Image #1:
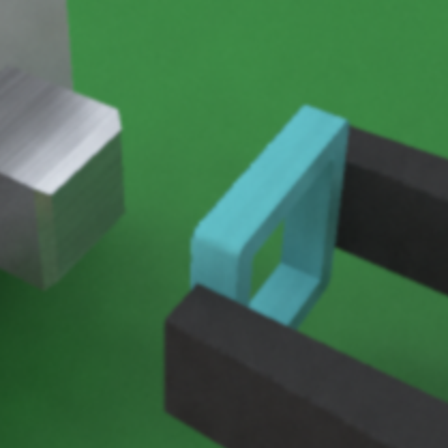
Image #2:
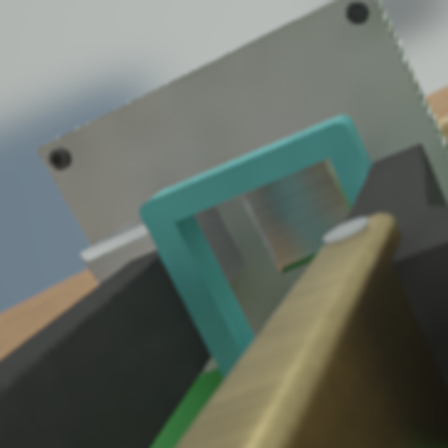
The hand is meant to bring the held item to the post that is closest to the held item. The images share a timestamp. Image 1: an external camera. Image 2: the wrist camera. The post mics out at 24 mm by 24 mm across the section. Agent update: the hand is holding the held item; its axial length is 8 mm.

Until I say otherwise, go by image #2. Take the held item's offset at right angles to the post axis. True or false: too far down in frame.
False

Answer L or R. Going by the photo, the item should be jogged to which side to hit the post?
L

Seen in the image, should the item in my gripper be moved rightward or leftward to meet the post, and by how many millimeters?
Leftward, 5.2 mm

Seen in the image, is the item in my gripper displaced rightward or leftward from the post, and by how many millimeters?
Rightward, 5.2 mm

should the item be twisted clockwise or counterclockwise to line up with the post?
counterclockwise

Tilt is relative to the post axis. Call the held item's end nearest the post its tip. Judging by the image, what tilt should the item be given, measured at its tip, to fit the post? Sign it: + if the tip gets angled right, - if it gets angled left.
2°
